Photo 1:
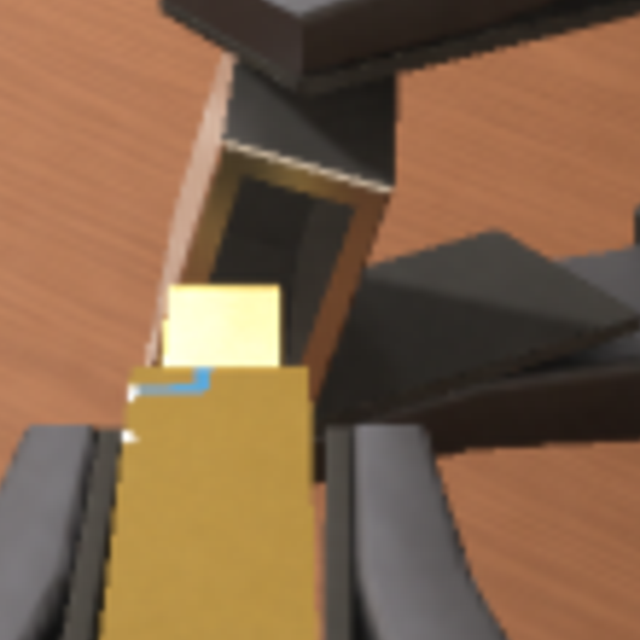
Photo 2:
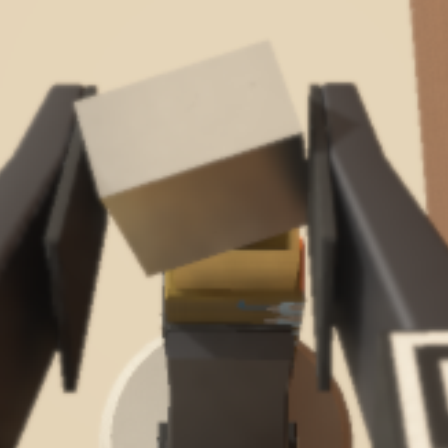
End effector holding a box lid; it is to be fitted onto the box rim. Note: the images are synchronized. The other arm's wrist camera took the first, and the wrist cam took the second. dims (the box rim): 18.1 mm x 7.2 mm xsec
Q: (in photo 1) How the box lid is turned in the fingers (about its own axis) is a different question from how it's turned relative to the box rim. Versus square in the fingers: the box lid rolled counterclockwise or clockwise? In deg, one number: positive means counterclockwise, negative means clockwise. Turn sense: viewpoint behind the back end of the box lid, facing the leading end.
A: 17

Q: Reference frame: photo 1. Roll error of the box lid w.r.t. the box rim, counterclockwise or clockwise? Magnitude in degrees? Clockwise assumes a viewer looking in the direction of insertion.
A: Counterclockwise, 17°

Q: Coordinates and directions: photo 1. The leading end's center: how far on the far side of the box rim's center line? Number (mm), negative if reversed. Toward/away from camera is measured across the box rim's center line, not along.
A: -2.6

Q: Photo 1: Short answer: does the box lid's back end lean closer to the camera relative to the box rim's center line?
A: Yes

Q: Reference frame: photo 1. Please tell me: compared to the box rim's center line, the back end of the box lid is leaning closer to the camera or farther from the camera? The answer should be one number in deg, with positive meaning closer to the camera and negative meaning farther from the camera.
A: 7
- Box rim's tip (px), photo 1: (227, 411)
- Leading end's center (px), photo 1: (261, 303)
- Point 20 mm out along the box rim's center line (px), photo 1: (232, 288)
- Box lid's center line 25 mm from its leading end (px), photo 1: (282, 136)
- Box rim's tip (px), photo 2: (236, 229)
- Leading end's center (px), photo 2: (219, 209)
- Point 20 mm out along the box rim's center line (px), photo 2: (238, 167)
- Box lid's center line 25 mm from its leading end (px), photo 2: (191, 131)
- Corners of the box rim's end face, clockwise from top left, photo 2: (173, 206), (299, 207), (300, 253), (172, 252)
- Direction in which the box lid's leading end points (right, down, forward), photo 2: [0.10, 0.41, 0.91]
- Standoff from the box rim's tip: 11.9 mm
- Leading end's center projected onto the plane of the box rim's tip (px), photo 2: (219, 243)
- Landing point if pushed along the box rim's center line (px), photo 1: (260, 378)
